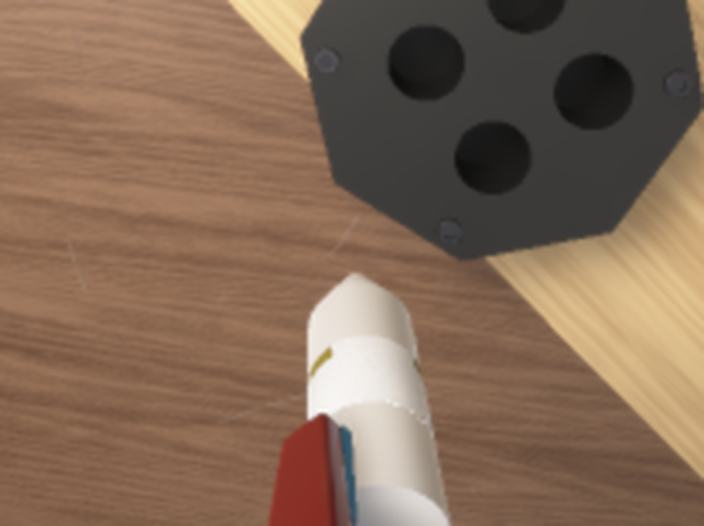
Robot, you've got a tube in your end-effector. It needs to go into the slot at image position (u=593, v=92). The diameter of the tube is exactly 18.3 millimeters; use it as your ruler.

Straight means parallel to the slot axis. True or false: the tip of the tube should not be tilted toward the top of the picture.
True
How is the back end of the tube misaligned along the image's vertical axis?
Tilted down
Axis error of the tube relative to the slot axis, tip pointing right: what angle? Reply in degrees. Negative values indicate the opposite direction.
-4.7
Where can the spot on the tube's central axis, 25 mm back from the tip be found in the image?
(362, 359)
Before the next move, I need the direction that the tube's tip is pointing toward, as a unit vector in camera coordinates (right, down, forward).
[0.00, -0.29, 0.96]
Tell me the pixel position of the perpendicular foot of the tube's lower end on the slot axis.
(668, 152)
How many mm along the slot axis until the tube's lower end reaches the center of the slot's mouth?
Unclear at this size: about 56 to 80 mm. A closer look would settle it.
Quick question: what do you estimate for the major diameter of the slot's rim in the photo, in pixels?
81
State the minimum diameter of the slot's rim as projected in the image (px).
76
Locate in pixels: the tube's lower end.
(356, 284)
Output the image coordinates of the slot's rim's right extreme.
(633, 92)
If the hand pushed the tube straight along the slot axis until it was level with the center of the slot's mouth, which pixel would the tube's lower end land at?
(364, 192)
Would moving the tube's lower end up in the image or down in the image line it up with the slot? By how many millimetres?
27.5 mm up
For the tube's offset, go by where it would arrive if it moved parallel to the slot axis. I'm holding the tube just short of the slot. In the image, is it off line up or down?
down
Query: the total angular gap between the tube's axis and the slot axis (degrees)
8.2
